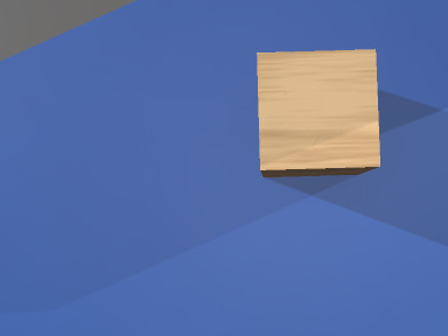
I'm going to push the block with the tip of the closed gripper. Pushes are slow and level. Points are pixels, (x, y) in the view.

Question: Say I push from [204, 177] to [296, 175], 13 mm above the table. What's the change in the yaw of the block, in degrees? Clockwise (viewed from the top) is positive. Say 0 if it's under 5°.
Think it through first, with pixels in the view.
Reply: In the view, it goes mostly right.
The center of mass is at [313, 120]. Projected to the push's height, it's at [310, 126].
The push's line passes below the center of mass.
Pushing right, below the center of mass, turns it counterclockwise.
Answer: -34
